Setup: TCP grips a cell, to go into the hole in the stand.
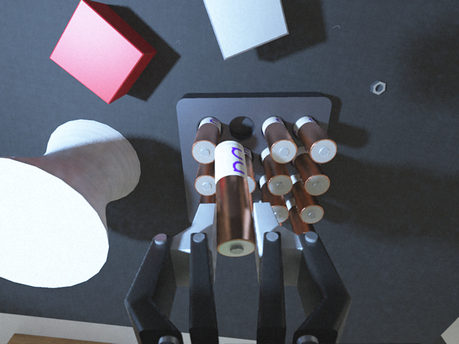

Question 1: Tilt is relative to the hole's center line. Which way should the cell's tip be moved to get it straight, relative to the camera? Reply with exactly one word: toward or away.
away

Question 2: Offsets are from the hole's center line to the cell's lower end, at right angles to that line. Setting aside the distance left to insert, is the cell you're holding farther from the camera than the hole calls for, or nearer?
Nearer

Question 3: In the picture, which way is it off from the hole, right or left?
left

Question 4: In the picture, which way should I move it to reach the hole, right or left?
right

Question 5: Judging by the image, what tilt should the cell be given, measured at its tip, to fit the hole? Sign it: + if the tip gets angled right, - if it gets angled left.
2°

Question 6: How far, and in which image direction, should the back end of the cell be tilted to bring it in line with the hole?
2° to the left

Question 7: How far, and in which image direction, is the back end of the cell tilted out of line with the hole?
2° to the right
